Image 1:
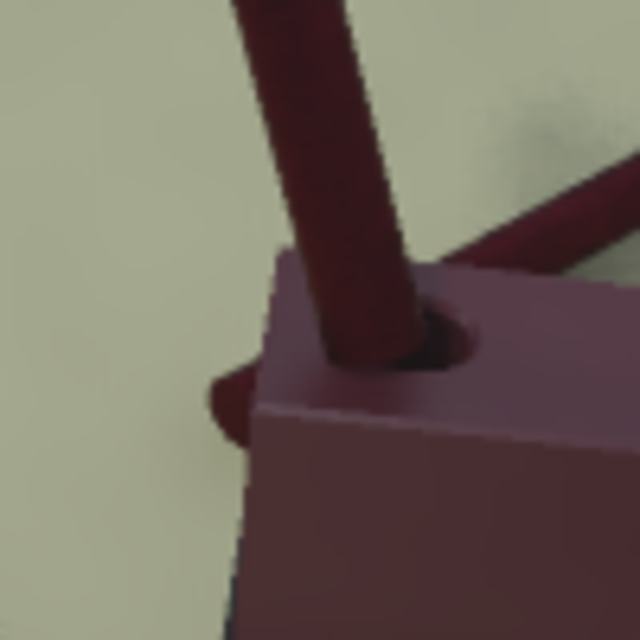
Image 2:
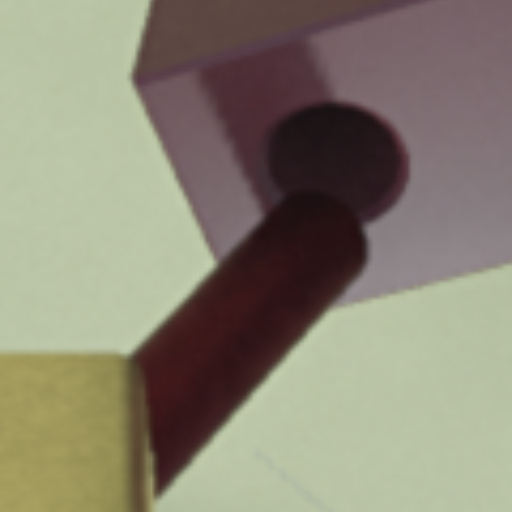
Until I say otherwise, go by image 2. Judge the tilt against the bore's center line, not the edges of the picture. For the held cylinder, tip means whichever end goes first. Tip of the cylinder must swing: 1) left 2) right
1
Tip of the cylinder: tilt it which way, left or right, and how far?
21° to the left
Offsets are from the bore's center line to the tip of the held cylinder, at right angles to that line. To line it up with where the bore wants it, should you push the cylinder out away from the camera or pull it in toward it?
Pull in
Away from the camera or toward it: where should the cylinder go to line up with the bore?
Toward it
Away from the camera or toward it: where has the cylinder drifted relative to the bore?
Away from it
